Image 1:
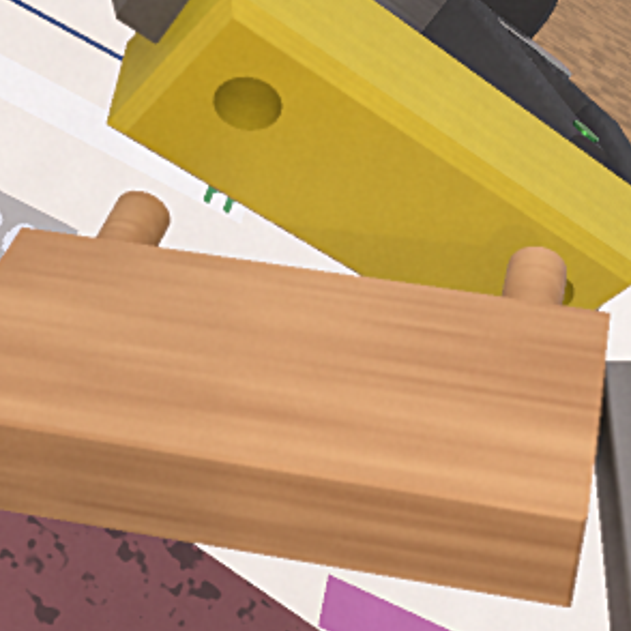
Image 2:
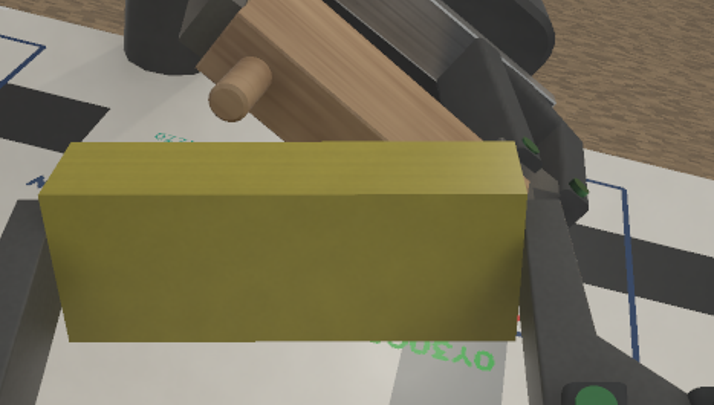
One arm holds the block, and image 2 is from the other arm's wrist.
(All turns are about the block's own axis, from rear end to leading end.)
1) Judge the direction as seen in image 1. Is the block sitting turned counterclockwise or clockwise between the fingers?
clockwise

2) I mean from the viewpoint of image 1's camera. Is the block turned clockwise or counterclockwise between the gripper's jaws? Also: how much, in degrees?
2° clockwise
